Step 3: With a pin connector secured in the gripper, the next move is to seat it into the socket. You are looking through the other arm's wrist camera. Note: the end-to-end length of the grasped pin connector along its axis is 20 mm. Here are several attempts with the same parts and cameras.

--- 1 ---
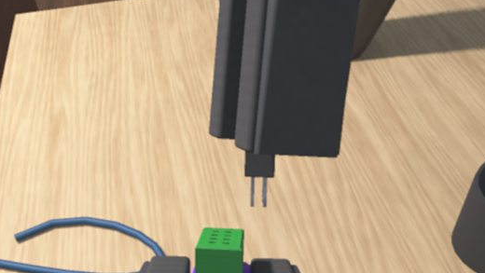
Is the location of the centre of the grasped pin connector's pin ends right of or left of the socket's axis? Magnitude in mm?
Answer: Right, 7.2 mm
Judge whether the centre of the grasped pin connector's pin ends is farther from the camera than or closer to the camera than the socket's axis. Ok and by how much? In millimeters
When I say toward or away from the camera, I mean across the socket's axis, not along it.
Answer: Farther, 11.2 mm
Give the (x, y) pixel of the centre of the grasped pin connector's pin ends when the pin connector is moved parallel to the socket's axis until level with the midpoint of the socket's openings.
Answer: [257, 223]

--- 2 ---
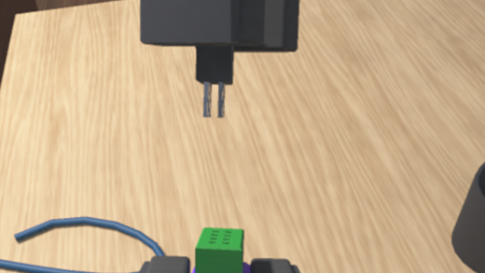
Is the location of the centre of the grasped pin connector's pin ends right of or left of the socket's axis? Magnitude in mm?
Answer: Left, 1.8 mm
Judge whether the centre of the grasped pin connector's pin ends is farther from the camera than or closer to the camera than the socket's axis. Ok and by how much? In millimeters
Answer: Closer, 3.1 mm
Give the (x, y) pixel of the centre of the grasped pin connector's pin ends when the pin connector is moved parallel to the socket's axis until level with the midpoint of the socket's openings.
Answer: [211, 241]

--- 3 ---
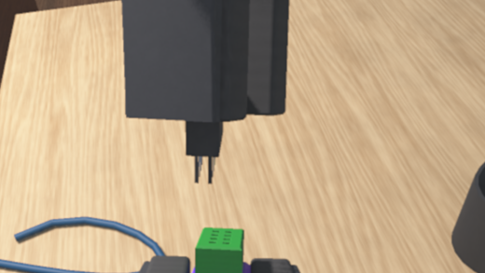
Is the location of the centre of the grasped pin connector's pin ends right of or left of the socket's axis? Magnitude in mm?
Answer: Left, 3.4 mm
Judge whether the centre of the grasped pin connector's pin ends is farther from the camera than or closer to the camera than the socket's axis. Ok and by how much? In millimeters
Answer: Farther, 2.7 mm
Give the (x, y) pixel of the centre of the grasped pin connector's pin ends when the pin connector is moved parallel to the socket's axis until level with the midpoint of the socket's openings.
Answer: [204, 232]

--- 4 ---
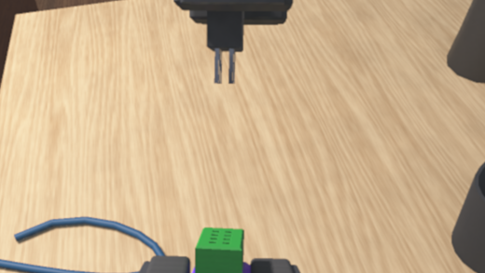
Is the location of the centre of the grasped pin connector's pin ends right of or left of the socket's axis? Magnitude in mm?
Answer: 0.0 mm
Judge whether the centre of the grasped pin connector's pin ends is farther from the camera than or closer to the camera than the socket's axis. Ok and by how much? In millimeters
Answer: 0.0 mm
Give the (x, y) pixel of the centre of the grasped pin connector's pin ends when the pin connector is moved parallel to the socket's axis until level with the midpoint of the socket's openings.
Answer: [221, 236]

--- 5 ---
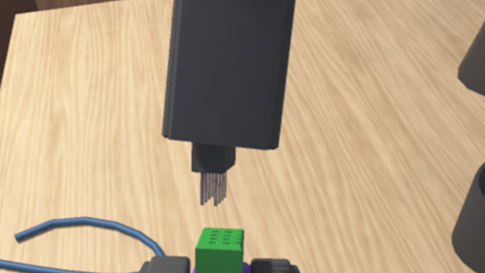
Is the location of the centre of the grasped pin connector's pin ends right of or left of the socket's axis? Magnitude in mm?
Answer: Left, 1.6 mm
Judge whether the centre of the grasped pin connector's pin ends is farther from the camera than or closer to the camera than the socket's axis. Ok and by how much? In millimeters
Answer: Closer, 1.1 mm
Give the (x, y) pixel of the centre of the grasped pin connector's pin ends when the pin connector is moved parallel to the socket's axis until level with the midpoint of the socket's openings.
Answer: [212, 238]

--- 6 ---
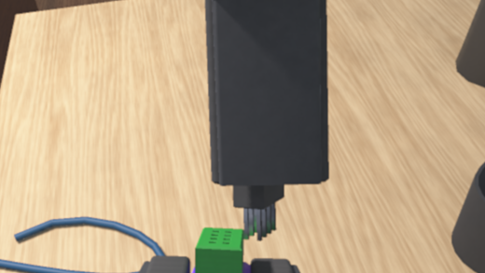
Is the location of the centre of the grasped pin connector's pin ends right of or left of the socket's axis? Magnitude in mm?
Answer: Right, 7.5 mm
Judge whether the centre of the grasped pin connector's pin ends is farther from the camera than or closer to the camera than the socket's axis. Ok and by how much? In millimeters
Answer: Closer, 0.4 mm
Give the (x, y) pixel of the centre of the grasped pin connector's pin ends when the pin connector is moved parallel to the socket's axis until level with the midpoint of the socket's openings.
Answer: [260, 238]

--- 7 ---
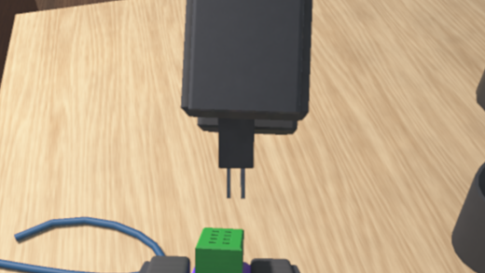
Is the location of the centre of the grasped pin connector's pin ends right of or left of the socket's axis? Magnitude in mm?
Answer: Right, 2.5 mm
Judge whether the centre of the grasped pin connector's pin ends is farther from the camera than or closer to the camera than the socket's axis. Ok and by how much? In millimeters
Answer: Closer, 3.0 mm
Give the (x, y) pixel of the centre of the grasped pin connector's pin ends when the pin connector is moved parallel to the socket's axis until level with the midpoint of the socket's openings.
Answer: [234, 241]

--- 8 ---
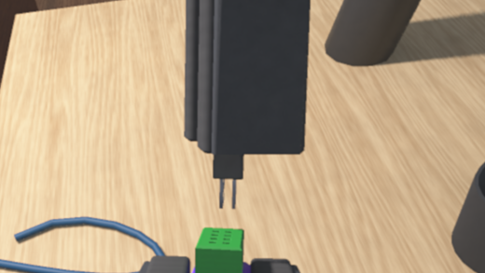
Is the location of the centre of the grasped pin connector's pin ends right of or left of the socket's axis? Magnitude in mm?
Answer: Right, 1.1 mm
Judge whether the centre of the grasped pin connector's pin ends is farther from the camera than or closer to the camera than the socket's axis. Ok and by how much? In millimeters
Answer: Farther, 9.0 mm
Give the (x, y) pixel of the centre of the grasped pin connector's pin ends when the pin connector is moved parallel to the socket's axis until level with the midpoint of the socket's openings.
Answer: [227, 224]
